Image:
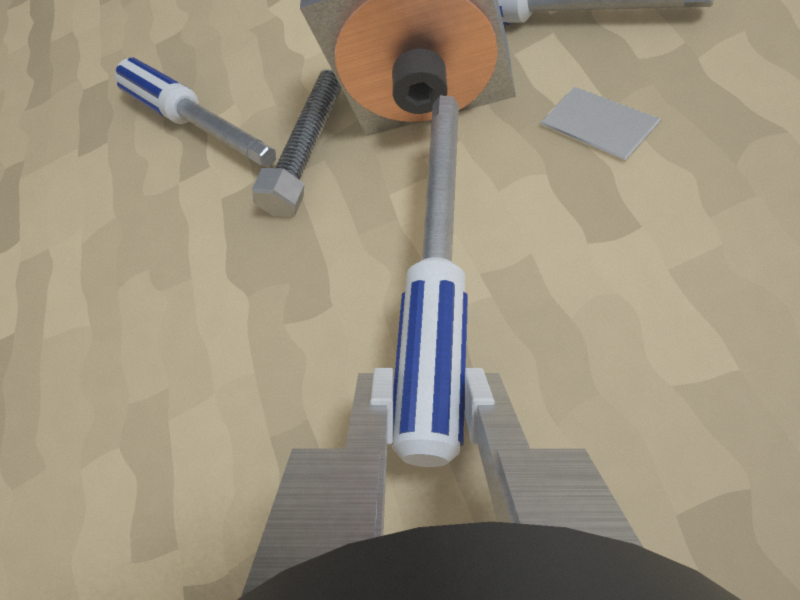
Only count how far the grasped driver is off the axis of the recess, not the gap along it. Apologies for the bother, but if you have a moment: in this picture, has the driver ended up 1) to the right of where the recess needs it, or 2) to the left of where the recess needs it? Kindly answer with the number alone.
1

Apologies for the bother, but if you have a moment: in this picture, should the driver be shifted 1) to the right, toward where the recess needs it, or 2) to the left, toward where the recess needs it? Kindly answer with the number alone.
2

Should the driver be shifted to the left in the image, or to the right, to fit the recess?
It should be shifted to the left.

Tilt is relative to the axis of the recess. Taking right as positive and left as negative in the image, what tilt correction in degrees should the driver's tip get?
-5°

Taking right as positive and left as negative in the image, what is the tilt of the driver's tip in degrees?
5°

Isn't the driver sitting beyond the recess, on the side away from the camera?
No

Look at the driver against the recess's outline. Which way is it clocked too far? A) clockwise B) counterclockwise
A

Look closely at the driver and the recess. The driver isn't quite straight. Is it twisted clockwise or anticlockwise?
clockwise
